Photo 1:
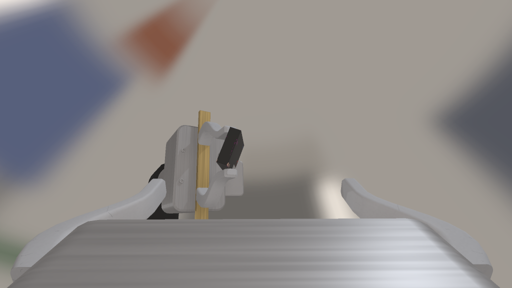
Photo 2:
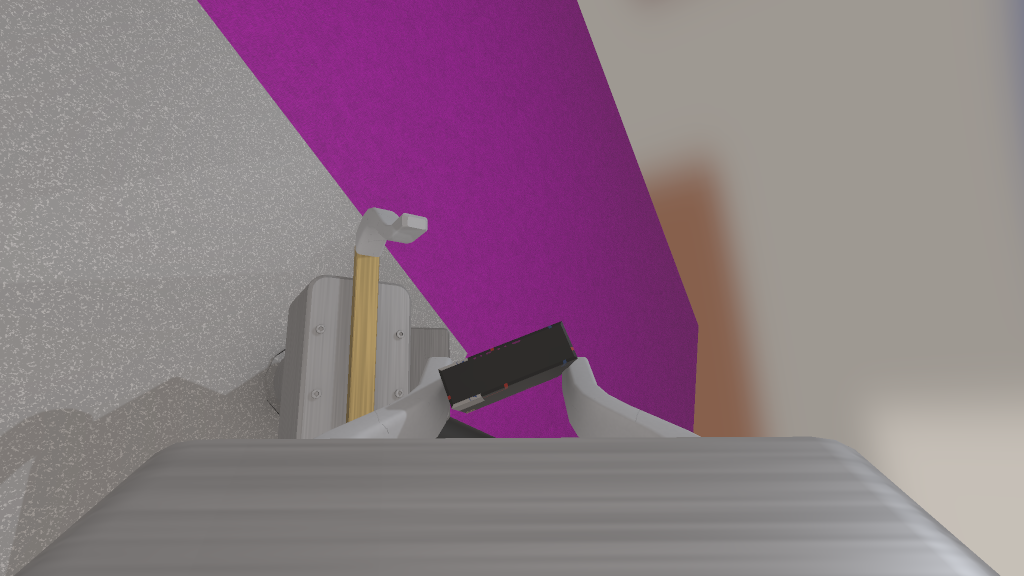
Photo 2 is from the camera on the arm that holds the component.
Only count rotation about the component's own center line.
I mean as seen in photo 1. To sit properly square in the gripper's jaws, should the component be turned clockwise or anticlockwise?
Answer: anticlockwise
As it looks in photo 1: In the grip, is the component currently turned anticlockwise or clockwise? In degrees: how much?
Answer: clockwise, 21.3°
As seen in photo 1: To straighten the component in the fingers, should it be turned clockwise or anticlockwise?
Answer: anticlockwise
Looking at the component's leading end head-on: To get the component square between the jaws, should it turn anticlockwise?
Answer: yes
